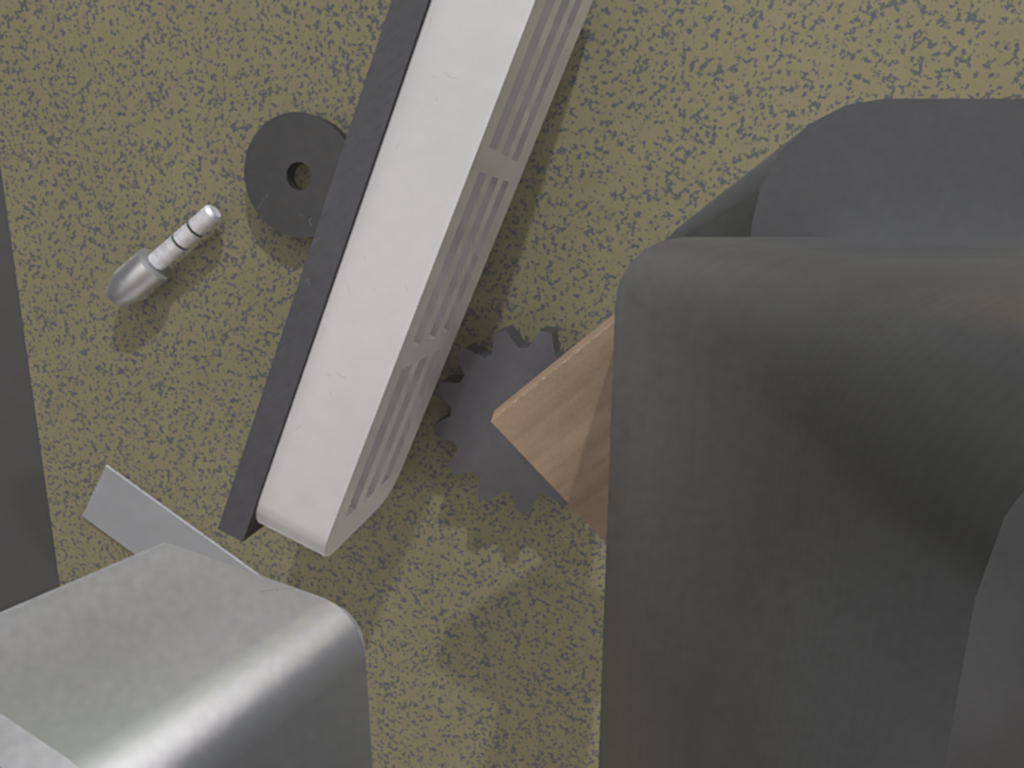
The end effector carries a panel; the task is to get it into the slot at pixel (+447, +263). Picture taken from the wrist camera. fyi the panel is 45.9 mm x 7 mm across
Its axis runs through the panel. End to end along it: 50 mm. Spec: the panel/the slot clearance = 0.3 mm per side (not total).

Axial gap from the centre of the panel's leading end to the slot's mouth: 35.5 mm
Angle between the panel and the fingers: 91°
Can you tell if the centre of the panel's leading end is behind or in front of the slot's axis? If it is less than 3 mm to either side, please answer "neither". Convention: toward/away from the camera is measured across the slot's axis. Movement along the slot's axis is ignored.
neither
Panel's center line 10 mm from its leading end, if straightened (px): (597, 378)
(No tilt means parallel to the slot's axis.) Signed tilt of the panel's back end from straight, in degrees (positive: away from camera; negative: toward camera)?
+15°
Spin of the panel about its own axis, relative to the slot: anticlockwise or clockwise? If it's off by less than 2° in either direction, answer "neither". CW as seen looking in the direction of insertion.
Anticlockwise
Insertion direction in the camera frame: [-0.90, -0.43, 0.09]
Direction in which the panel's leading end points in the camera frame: [-0.67, -0.72, -0.19]
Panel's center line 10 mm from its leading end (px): (586, 390)
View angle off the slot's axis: 76°
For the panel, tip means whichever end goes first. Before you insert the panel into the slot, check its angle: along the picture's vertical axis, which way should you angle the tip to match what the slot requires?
Down
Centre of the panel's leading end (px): (560, 360)
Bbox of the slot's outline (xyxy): [410, 171, 486, 349]
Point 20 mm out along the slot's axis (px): (520, 296)
